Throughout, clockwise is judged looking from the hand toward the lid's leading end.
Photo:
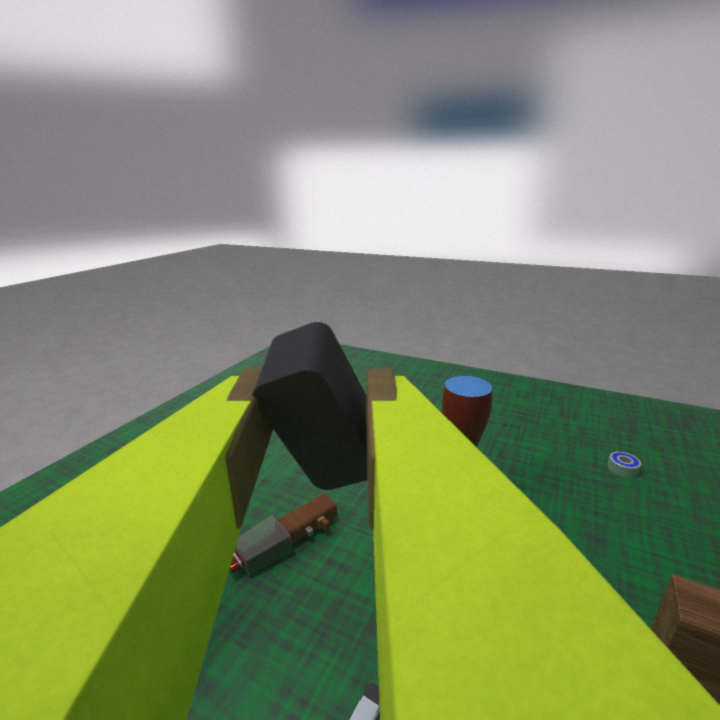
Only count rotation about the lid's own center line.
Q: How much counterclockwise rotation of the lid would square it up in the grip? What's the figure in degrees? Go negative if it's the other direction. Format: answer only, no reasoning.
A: -23
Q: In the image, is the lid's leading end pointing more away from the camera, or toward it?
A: Away
